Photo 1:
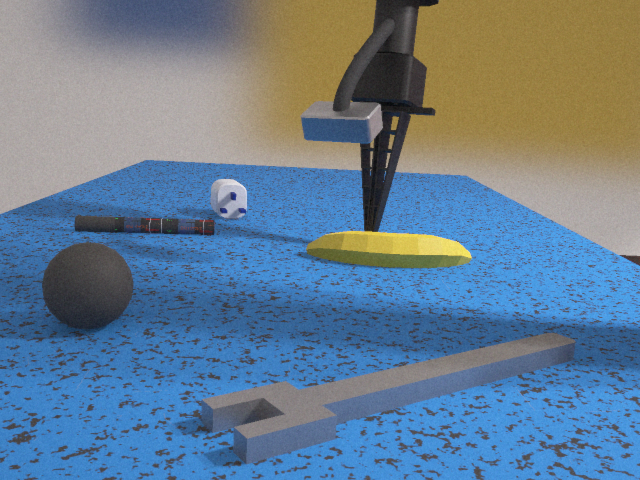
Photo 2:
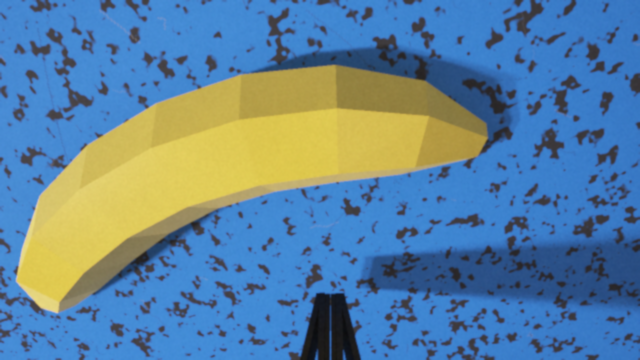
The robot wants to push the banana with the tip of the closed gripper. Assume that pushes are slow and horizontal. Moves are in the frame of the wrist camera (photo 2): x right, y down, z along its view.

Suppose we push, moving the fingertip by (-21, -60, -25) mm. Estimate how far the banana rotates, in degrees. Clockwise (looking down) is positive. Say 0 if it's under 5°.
-27
